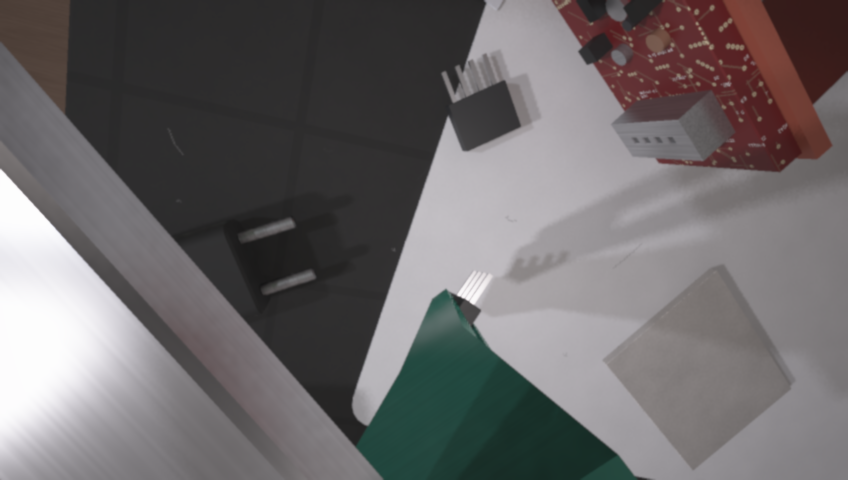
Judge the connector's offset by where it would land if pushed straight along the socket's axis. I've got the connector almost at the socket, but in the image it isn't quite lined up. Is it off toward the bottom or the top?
top
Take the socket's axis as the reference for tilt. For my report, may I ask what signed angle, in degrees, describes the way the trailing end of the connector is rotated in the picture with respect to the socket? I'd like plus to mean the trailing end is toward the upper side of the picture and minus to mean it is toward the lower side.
-13°
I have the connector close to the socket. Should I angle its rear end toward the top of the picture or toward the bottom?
Top
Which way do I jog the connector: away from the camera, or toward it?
toward
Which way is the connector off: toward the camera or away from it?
Away from the camera, 4.4 mm.
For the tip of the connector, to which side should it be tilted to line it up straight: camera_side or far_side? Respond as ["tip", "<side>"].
["tip", "camera_side"]
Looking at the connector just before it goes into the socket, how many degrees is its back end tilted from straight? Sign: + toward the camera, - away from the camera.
+7°
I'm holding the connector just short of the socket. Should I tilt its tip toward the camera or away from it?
Toward the camera.
